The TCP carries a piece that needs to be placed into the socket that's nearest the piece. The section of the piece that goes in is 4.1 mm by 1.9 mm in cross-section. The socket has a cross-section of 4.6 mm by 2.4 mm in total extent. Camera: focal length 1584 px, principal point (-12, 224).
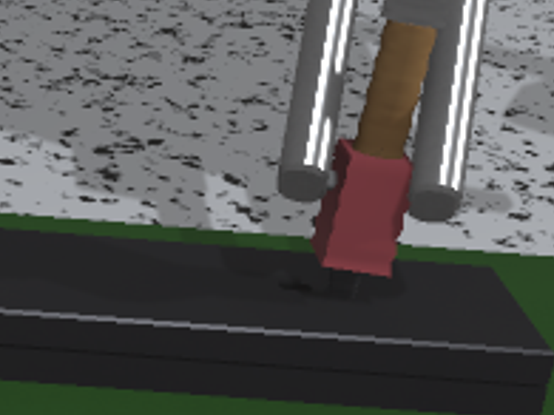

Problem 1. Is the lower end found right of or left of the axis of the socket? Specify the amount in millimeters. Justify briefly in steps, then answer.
Lower end at (339, 294), socket at (295, 286)
Gap along the axis ≈ 0.3 mm
Pushed straight in, it lands at (339, 296)
Its miss has a component of 44.7 px right
Scale that way ≈ 7.61 px/mm
Offset = 44.7 / 7.61 = 5.9 mm
So: right, 5.9 mm

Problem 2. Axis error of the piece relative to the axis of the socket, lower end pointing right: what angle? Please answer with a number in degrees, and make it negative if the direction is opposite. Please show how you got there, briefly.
Lower end at (339, 294)
30 mm back along its center line: (396, 80)
If it were straight, that would be at (380, 80)
The difference has a component of 15.7 px right
At about 8.1 px/mm, that's 15.7 / 8.1 = 1.9 mm
Its upper end leans asin(1.9 / 30) = 4° that way, so its lower end points left
So: -4

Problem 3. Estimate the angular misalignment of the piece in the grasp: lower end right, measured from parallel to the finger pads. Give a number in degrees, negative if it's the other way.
-4

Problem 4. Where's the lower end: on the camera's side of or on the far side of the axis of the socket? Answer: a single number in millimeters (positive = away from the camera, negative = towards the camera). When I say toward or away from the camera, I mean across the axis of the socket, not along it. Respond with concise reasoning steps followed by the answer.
Lower end at (339, 294), socket at (295, 286)
Gap along the axis ≈ 0.3 mm
Pushed straight in, it lands at (339, 296)
Its miss has a component of 1.3 px towards the camera
Scale that way ≈ 2.96 px/mm
Offset = 1.3 / 2.96 = 0.4 mm
So: -0.4
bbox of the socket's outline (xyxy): [278, 282, 312, 291]
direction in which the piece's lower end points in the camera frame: [-0.16, 0.92, 0.35]
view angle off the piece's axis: 70 degrees
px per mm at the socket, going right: 7.6
